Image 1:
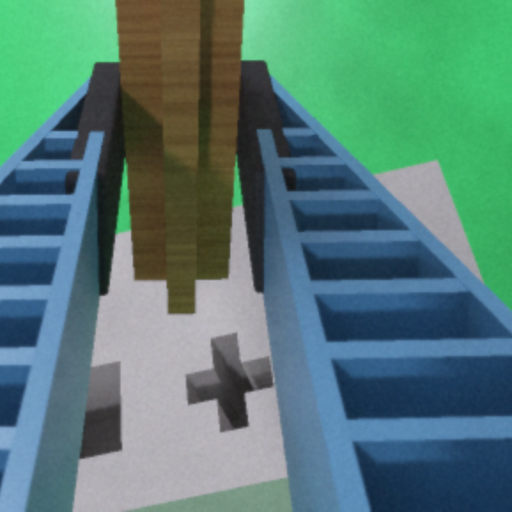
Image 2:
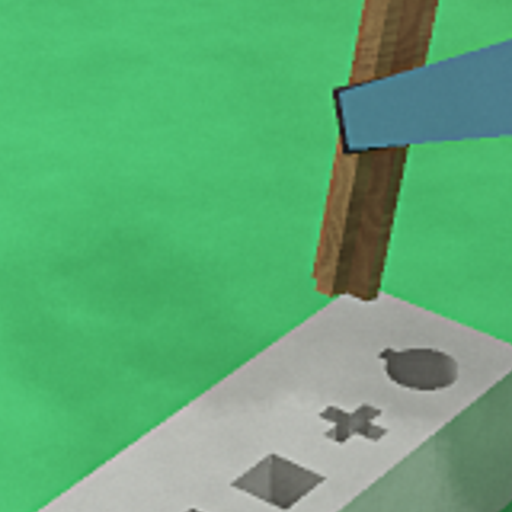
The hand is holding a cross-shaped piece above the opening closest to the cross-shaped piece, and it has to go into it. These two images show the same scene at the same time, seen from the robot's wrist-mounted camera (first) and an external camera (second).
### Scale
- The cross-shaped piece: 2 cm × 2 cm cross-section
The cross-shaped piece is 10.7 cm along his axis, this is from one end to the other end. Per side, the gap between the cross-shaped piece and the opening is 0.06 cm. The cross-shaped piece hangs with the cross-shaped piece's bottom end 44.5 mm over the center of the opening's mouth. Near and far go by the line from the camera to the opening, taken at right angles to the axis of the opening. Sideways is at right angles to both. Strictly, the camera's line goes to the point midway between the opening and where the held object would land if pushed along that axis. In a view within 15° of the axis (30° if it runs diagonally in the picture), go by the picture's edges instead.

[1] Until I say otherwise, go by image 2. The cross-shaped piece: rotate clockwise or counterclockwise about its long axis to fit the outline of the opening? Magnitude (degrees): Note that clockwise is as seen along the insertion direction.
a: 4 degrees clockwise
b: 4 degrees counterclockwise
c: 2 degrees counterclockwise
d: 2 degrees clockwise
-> b
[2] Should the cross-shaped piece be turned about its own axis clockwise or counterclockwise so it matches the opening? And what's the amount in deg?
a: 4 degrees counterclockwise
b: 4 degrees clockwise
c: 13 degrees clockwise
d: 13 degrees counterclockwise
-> a
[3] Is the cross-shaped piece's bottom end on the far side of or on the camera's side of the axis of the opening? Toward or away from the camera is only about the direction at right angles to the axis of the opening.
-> far side
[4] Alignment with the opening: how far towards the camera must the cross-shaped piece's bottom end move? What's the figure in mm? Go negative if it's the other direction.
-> 3.2
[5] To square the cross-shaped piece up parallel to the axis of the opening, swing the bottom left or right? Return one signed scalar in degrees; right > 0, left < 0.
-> 8
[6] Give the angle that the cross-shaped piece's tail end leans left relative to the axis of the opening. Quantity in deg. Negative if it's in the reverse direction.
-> -8
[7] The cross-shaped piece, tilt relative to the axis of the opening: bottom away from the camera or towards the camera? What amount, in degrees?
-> towards, 12 degrees
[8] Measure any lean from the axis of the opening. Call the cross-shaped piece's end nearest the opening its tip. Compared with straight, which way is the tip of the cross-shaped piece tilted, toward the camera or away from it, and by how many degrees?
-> Toward the camera, 12°
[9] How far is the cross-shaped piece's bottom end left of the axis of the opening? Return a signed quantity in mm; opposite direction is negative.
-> 4.5
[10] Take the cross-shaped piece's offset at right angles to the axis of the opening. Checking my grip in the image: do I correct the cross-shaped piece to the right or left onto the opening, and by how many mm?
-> Right, 4.5 mm
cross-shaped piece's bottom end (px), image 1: (181, 267)
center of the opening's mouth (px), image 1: (228, 380)
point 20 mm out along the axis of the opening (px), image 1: (209, 344)
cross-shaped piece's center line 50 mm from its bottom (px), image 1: (180, 118)
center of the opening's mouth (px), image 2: (353, 423)
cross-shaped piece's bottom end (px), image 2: (344, 288)
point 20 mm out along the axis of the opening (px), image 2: (356, 367)
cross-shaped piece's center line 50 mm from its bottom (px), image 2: (377, 118)
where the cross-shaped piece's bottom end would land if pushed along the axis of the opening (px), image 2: (338, 416)
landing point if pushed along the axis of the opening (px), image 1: (226, 356)
